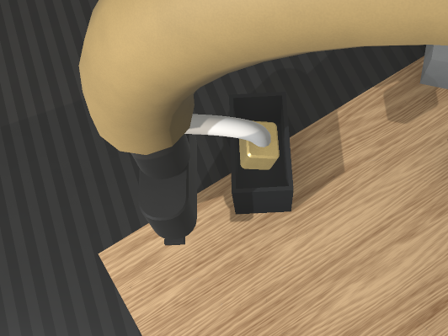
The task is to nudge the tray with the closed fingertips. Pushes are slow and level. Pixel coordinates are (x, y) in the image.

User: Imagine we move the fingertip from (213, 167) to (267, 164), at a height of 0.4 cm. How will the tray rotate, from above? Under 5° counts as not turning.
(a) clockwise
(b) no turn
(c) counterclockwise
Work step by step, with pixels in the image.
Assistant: In the image, it goes mostly right.
The center of mass is at (260, 155). Projected to the push's height, it's at (260, 164).
The push's line passes through the center of mass.
Pushing right, through the center of mass, slides it with almost no turn.
Answer: b
